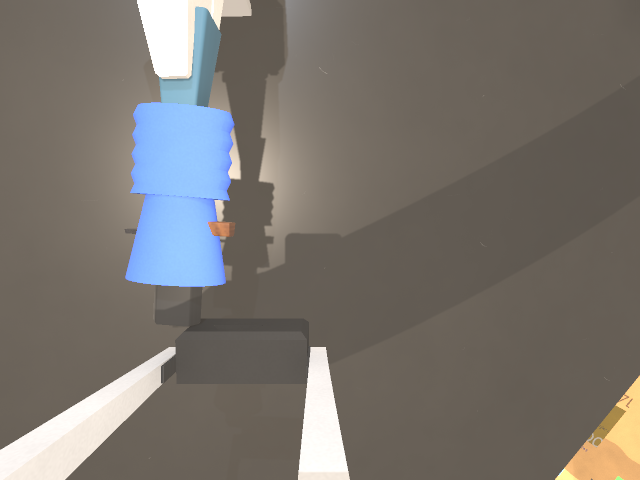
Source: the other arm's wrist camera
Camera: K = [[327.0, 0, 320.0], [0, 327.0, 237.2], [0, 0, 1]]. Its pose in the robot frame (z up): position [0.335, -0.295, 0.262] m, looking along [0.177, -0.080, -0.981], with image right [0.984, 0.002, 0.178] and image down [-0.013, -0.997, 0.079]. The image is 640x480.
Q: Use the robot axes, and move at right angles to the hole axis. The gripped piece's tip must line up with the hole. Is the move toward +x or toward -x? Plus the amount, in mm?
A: 22.5 mm +x
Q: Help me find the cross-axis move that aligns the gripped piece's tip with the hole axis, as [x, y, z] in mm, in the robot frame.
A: [22.5, 0.0, 4.8]
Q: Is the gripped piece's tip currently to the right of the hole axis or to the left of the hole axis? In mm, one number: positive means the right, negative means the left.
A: -21.3
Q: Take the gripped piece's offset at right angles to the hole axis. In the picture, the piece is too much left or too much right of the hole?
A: Too much left
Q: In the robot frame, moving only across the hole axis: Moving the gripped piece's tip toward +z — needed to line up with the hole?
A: Yes
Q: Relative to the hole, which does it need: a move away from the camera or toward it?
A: toward
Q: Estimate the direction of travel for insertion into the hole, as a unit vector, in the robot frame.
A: [0.00, -1.00, 0.01]
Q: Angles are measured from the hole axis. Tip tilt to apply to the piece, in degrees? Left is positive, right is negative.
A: -4.2°
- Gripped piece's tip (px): [174, 323]
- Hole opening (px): [236, 327]
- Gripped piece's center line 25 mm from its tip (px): [177, 255]
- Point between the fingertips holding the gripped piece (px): [184, 87]
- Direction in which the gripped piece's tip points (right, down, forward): [-0.07, 1.00, 0.06]
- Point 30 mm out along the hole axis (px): [235, 245]
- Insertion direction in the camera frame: [0.00, 1.00, 0.07]
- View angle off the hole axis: 71.2°
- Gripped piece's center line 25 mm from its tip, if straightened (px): [172, 255]
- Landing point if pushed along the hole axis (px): [174, 326]
